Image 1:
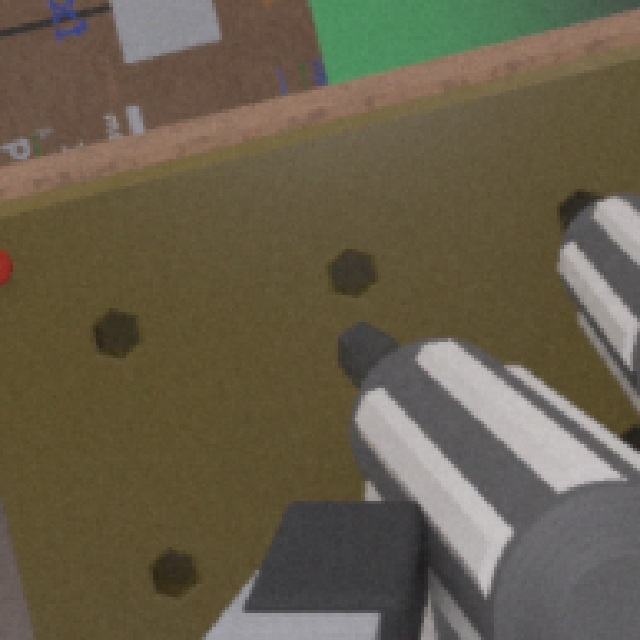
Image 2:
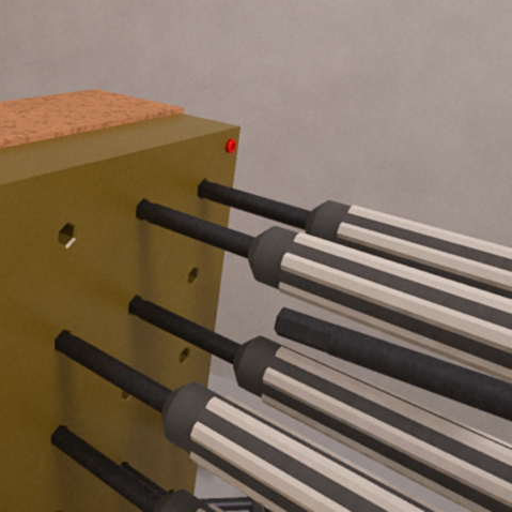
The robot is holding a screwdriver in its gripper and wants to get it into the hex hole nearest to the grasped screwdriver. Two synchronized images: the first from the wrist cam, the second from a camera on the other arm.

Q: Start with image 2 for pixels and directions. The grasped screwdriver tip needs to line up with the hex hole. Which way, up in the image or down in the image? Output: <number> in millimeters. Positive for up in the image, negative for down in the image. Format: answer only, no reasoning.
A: -1.0
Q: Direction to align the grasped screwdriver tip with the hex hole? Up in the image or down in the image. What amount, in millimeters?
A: 1.0 mm down
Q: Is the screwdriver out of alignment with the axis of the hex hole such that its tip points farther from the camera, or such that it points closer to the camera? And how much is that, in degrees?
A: 6 degrees closer
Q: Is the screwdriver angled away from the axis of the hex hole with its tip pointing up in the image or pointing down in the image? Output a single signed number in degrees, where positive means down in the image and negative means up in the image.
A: 4
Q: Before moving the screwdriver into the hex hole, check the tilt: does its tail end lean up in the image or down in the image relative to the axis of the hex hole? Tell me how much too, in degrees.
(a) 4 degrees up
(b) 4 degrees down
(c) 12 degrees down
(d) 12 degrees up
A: a
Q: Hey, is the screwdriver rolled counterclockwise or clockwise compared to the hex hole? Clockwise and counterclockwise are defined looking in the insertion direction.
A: clockwise
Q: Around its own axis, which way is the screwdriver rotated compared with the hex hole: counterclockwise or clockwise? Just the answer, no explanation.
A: clockwise
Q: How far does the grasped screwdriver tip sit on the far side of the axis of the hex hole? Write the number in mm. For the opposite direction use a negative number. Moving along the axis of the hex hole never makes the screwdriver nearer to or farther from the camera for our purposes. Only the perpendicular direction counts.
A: -0.3
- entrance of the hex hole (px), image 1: [352, 276]
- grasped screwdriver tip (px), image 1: [361, 348]
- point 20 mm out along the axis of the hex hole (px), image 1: [355, 301]
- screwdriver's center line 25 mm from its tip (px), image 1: [399, 388]
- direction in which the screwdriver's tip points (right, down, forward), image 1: [-0.22, 0.06, 0.97]
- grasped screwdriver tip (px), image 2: [279, 320]
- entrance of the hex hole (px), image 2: [67, 235]
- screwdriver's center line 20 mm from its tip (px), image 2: [392, 360]
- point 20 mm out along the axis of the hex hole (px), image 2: [129, 262]
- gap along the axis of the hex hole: 56.5 mm
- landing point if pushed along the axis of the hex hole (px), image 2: [68, 231]
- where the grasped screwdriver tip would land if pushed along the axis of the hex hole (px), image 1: [352, 267]
